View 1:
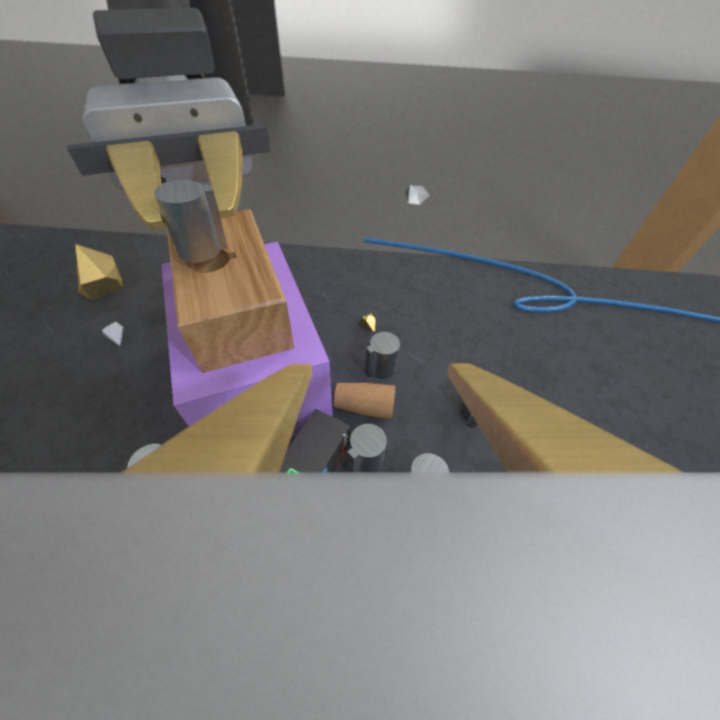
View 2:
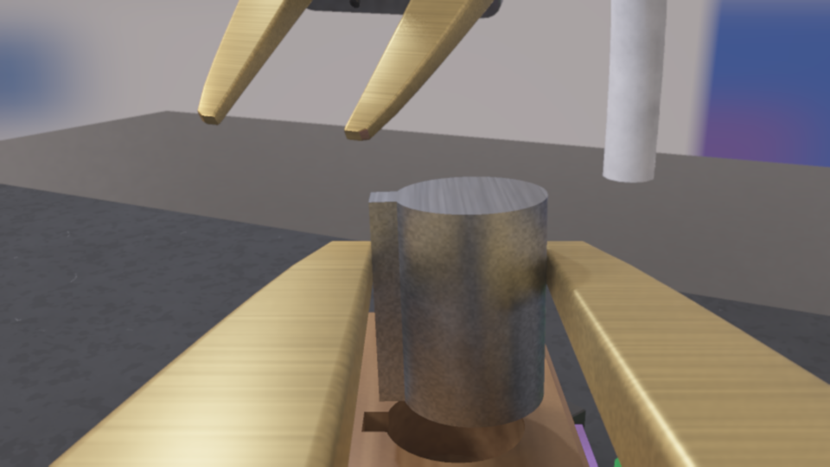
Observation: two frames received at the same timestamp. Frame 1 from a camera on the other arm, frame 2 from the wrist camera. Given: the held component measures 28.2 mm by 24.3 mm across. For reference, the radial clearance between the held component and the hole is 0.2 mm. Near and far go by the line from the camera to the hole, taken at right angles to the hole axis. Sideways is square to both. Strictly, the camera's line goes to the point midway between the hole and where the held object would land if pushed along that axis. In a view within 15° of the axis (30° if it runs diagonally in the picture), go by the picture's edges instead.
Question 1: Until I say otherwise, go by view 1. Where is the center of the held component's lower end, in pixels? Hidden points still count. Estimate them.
[199, 249]

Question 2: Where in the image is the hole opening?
[208, 260]

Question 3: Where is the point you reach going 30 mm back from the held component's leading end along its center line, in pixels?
[182, 200]

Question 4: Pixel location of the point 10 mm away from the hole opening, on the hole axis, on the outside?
[203, 245]

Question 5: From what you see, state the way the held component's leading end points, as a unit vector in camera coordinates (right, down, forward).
[-0.06, 0.63, 0.78]

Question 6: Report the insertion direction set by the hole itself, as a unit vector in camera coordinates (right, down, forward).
[-0.03, 0.62, 0.78]

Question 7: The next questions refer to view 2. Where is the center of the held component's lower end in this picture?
[472, 389]

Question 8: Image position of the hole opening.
[454, 421]

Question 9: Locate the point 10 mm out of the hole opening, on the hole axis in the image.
[455, 371]

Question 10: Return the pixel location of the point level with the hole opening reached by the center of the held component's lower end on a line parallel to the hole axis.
[471, 425]

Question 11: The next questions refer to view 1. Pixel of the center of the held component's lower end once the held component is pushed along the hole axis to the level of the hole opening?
[203, 259]

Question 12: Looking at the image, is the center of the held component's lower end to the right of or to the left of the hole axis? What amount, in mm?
Left, 3 mm

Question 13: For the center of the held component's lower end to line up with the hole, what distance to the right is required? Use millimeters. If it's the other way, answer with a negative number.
3

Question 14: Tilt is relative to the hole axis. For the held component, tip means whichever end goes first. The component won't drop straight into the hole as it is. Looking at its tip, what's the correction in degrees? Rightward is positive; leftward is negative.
+2°

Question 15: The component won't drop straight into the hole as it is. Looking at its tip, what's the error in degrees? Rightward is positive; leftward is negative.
-2°

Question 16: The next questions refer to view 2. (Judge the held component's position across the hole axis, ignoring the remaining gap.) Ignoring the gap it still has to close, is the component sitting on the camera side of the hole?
Yes
